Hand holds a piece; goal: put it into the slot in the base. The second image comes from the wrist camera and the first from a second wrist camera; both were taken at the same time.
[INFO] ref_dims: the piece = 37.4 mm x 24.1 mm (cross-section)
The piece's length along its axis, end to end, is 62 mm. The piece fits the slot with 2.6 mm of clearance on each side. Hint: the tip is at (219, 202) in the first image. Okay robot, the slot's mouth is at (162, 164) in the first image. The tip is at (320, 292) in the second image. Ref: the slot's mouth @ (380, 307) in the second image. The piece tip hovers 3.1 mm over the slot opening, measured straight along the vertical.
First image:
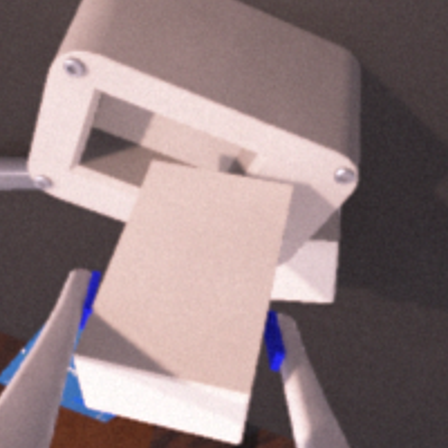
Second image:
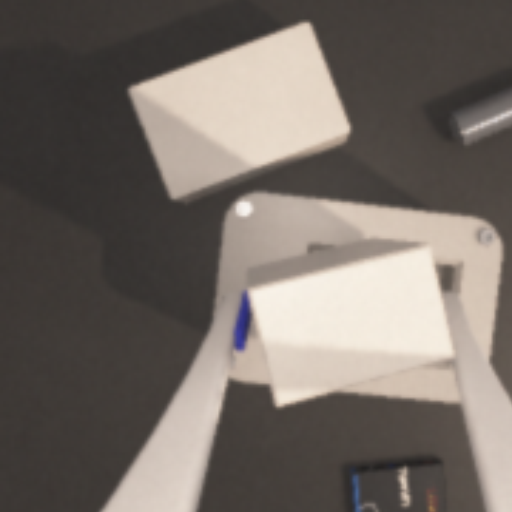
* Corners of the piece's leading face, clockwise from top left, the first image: (155, 160), (290, 185), (279, 241), (158, 217)
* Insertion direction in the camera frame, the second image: [-0.06, -0.03, 1.00]
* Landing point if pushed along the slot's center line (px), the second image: (319, 291)
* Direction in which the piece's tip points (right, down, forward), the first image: [0.25, -0.76, 0.60]
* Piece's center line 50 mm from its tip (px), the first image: (173, 357)

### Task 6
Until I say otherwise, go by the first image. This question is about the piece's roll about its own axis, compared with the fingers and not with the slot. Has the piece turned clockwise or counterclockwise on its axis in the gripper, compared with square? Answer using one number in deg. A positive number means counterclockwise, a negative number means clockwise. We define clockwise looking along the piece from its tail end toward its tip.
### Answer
13
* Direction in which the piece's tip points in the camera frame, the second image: [-0.14, -0.05, 0.99]
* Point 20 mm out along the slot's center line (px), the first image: (147, 221)
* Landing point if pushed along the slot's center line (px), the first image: (221, 194)

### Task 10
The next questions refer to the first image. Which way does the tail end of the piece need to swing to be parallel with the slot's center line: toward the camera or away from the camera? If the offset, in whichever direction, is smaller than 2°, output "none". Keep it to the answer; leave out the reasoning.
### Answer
none

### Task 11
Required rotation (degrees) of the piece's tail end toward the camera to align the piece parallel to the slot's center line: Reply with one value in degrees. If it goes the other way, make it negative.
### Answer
-1
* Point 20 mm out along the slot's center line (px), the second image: (389, 315)

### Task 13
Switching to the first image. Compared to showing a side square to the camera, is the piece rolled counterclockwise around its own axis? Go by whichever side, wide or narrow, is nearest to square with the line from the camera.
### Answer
Yes

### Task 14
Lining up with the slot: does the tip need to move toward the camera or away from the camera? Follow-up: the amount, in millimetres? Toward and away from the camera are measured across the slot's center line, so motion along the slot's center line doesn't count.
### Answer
Toward, 6.2 mm

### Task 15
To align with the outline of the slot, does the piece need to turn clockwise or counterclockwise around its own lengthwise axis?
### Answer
Clockwise

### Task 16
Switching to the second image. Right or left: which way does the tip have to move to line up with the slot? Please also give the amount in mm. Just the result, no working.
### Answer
Right, 18.0 mm

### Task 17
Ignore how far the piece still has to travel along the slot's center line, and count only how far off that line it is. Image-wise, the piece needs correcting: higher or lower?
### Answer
Lower
